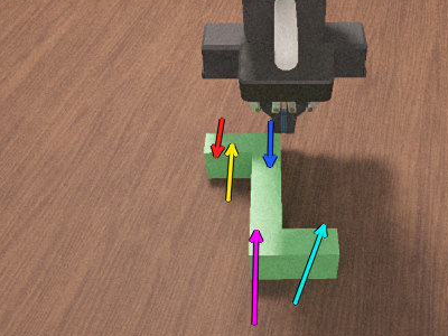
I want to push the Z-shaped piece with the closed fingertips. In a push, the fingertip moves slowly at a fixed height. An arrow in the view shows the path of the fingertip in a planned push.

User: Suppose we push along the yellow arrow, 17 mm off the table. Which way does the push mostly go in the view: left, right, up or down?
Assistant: up

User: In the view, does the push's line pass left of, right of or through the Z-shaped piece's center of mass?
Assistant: Left of it

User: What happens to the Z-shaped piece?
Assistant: It slides, and turns clockwise by about 5° (seen from above).
